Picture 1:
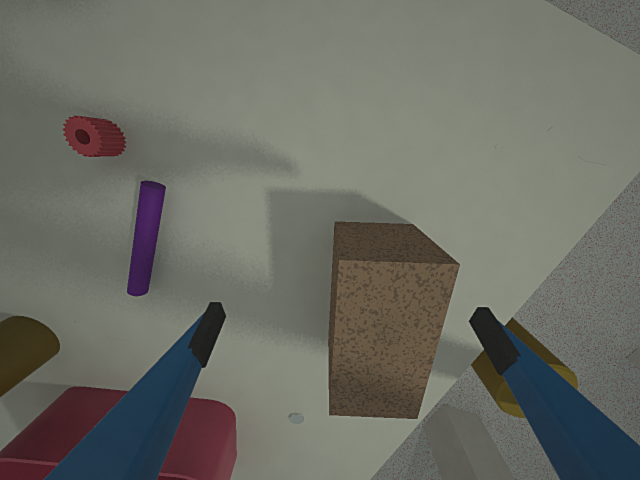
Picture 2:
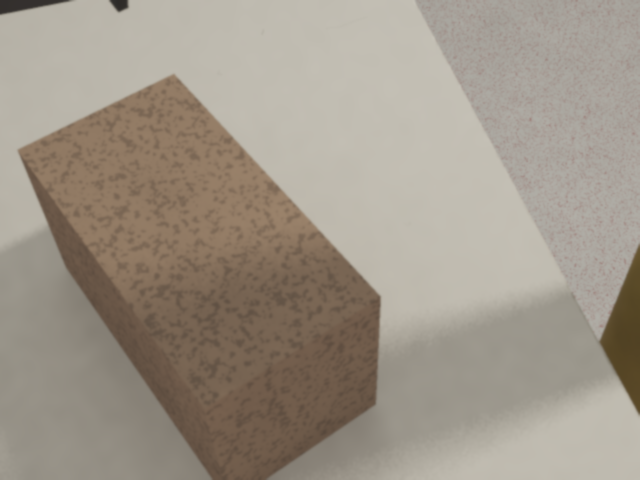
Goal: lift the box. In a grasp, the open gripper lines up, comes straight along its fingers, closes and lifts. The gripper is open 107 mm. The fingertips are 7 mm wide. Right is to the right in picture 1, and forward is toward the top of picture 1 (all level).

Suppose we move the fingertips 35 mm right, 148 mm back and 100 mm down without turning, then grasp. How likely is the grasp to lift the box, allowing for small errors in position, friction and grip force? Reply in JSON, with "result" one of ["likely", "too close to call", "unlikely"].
{"result": "too close to call"}

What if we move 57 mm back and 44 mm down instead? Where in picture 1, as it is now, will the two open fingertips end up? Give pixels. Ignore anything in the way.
(261, 335) and (415, 339)

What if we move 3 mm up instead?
(221, 312) and (475, 317)

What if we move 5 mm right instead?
(236, 309) and (484, 314)

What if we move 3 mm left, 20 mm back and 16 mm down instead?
(236, 321) and (439, 325)

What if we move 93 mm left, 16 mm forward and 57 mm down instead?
(113, 230) and (277, 232)

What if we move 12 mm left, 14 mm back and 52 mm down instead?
(241, 276) and (402, 279)

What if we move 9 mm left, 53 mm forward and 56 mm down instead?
(234, 172) and (420, 173)
